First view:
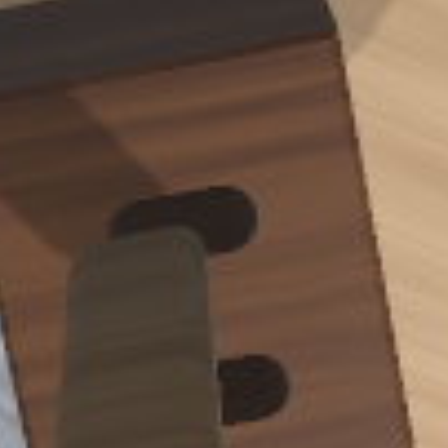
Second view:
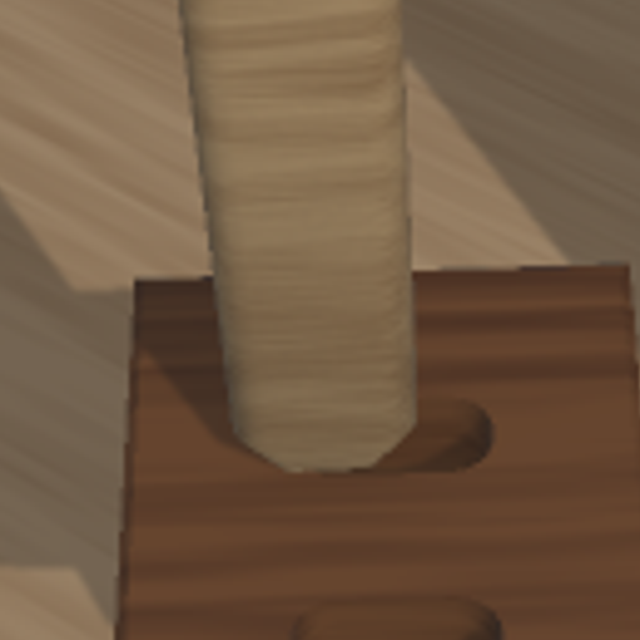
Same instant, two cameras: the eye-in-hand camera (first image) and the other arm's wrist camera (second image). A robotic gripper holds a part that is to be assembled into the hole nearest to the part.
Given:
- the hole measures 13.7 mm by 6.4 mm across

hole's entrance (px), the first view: (182, 227)
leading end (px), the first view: (137, 249)
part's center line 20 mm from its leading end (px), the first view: (138, 313)
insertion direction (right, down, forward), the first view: [0.00, -0.22, 0.97]
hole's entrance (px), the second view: (392, 435)
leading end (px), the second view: (327, 452)
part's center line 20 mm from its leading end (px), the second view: (311, 262)
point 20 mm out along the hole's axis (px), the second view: (383, 245)
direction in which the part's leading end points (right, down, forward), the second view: [0.04, 0.64, 0.77]
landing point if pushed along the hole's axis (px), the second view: (327, 453)
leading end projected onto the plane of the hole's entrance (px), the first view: (137, 249)
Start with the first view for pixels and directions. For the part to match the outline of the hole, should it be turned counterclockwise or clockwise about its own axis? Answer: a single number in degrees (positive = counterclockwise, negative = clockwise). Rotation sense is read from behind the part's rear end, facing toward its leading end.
-2
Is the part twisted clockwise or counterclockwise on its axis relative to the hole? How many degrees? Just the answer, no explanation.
2° counterclockwise
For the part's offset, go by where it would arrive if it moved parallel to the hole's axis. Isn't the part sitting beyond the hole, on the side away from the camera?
Yes
